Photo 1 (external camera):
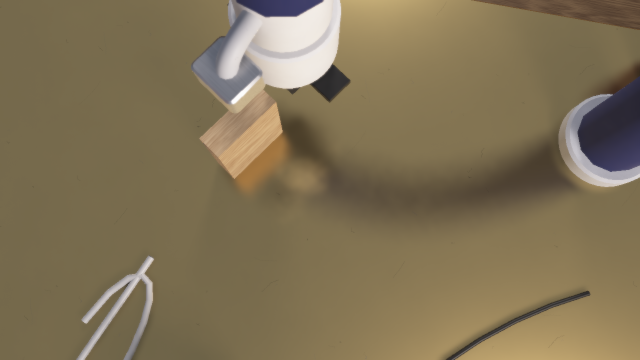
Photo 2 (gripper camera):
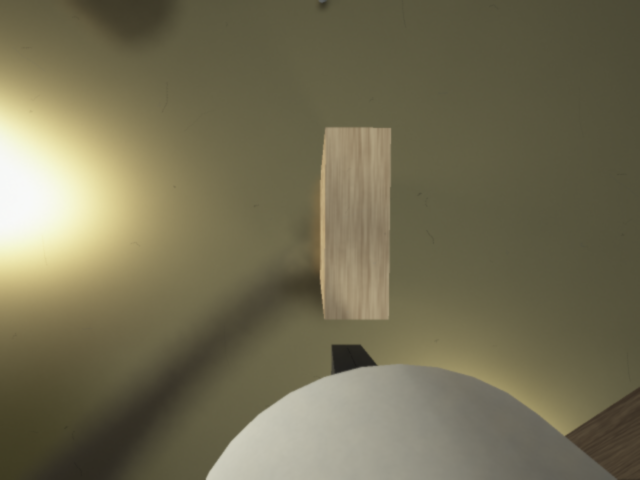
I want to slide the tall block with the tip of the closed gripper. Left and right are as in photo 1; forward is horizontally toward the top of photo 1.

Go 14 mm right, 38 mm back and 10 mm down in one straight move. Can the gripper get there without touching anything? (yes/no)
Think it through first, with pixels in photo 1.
Path of the gripper's tip: [293, 84] to [308, 127]
Height above the table: 58 mm to 48 mm
Nothing is in the way.
Answer: yes
